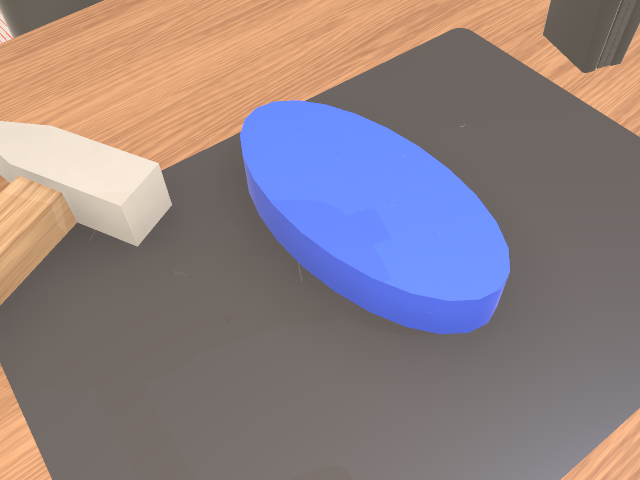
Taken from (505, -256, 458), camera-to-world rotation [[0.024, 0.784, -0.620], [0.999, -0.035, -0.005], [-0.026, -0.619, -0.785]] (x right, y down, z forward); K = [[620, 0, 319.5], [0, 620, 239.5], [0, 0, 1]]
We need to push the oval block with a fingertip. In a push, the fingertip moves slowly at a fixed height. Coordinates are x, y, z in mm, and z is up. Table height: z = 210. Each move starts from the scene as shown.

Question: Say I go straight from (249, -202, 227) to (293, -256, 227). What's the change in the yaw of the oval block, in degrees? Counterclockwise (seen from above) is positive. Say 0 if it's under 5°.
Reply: 27

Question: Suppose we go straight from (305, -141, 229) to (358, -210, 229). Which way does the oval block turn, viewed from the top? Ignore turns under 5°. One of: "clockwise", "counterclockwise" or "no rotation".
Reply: clockwise

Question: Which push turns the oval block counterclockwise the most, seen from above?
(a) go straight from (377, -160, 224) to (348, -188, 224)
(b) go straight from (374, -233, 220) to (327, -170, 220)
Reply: (b)
